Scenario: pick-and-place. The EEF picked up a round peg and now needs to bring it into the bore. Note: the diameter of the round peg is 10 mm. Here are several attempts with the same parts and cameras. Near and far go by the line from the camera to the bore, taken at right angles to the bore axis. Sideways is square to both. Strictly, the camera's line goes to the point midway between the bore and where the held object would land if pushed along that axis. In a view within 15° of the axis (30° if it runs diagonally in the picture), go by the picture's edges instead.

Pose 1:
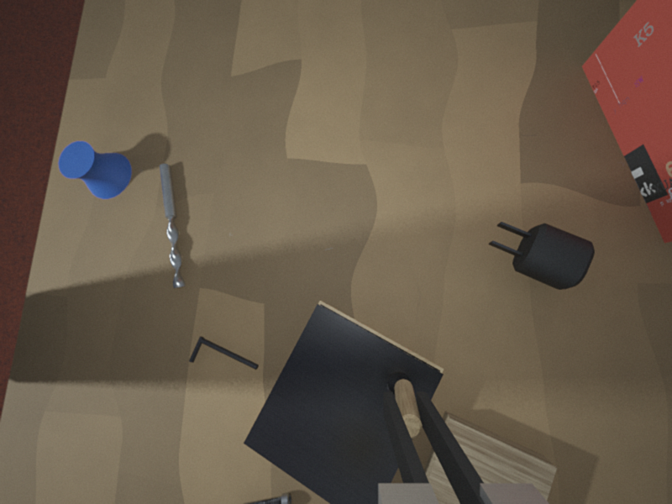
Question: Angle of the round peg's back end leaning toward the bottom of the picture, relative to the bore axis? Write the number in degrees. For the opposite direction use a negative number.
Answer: 7.4
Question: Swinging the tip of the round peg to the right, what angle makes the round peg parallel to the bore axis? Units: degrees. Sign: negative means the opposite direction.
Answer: -0.3
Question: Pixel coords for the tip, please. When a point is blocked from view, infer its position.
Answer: (403, 387)
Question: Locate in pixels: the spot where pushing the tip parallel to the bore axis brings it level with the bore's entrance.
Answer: (402, 384)
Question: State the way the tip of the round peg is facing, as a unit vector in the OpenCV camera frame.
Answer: [0.14, 0.04, 0.99]

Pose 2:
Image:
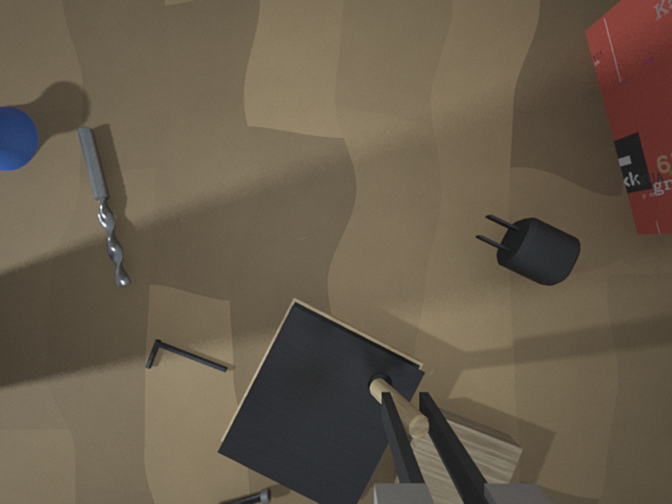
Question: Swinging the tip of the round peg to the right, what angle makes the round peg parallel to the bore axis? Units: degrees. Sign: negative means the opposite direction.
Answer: 16.6
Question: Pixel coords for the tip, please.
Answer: (377, 386)
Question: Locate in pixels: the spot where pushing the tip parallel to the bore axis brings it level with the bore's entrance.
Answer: (376, 384)
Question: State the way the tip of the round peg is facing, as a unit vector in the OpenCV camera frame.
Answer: [-0.30, 0.00, 0.96]

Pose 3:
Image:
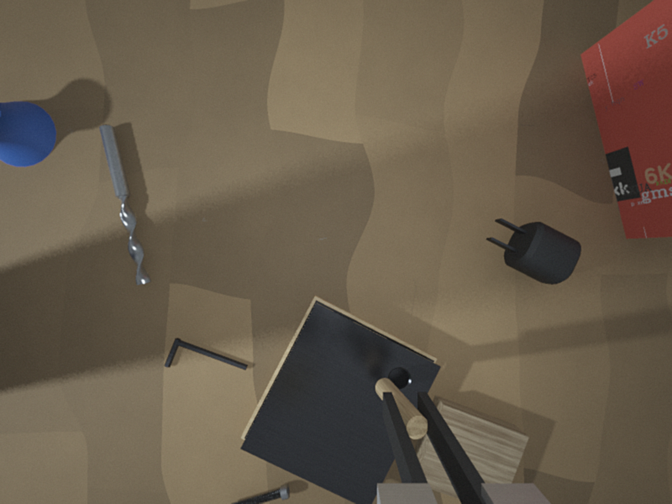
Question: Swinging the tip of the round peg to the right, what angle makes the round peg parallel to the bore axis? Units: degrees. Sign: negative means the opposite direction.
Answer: 6.4
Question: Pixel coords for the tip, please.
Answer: (383, 386)
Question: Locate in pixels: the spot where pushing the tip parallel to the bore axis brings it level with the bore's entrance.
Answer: (379, 379)
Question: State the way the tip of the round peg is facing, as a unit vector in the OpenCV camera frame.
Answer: [-0.19, 0.00, 0.98]

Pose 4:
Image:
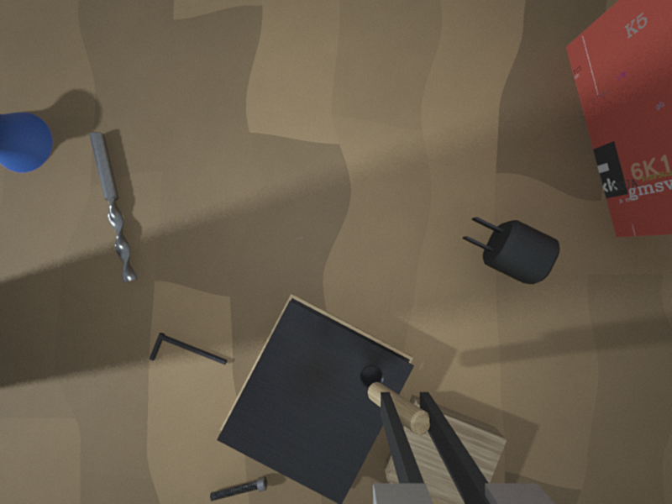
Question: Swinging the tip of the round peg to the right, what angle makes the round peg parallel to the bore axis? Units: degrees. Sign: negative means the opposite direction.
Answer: 20.4
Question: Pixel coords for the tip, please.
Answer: (375, 391)
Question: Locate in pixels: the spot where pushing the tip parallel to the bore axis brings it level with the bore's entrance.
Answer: (372, 381)
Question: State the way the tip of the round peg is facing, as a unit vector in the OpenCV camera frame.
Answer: [-0.34, 0.09, 0.94]

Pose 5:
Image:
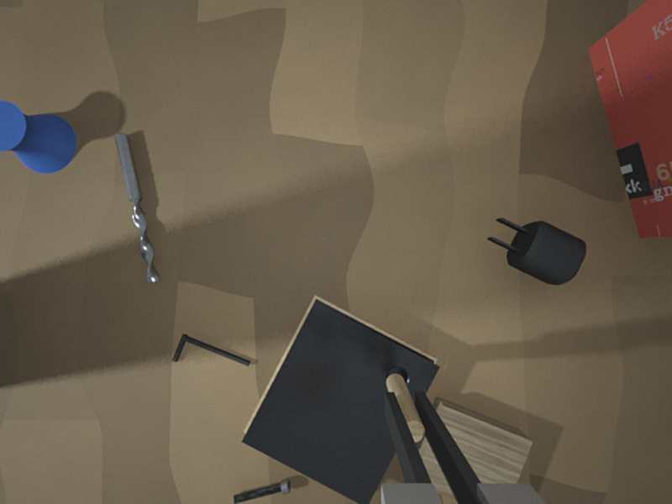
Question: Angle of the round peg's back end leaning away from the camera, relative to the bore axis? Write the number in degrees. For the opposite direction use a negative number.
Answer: 5.6
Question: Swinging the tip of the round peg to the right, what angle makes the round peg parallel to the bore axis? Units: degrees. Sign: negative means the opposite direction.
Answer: -2.8
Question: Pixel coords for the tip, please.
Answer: (394, 381)
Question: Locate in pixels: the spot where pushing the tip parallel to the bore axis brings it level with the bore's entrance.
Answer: (391, 374)
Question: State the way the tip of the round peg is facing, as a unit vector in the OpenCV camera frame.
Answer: [0.00, -0.10, 0.99]
